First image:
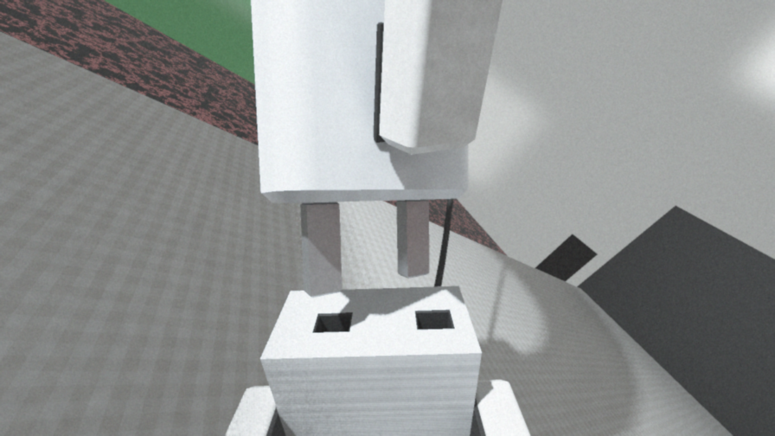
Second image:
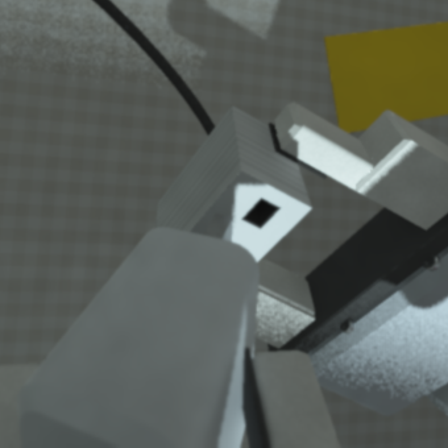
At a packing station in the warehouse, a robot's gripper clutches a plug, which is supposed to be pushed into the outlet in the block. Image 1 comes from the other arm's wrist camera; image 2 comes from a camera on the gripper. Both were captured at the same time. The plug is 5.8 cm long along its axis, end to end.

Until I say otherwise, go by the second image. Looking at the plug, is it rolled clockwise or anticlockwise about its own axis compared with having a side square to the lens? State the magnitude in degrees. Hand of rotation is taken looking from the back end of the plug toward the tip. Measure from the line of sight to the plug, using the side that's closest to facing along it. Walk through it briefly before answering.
Across its tip, its midline runs from [214, 266] to [230, 270]
Square to the camera, that would run from [214, 264] to [230, 272]
So it's rolled about 18° anticlockwise
Answer: Anticlockwise, 18 degrees

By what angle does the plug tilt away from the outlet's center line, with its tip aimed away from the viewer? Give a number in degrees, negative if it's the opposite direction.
14

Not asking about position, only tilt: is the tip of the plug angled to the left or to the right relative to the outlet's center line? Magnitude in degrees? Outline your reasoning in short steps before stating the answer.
Tip at [222, 268]
30 mm back along its center line: [177, 367]
If it were straight, that would be at [230, 404]
The difference has a component of 49.6 px to the left
At about 5.77 px/mm, that's 49.6 / 5.77 = 8.6 mm
Its back end leans asin(8.6 / 30) = 17° that way, so its tip points to the right
Answer: Right, 17 degrees

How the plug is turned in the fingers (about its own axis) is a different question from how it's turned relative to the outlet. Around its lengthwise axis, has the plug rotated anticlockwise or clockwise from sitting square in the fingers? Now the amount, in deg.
Clockwise, 4 degrees

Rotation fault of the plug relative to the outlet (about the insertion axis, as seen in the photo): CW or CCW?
CCW

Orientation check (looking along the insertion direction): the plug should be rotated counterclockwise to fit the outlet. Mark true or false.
False

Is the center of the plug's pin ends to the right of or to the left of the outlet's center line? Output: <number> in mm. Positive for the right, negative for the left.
-3.3

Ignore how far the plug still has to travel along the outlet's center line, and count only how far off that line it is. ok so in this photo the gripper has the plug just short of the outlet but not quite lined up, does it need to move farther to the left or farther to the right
farther to the right
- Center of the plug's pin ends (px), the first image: [372, 283]
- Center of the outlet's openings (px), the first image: [383, 320]
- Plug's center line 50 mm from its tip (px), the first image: [366, 39]
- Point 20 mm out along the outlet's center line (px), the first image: [378, 241]
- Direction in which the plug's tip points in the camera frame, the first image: [0.02, 1.00, 0.07]
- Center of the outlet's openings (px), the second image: [234, 242]
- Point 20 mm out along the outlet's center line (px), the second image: [241, 312]
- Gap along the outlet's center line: 8.2 mm
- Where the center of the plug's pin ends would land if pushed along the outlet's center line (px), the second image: [220, 242]
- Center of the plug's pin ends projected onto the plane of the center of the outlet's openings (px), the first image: [374, 312]
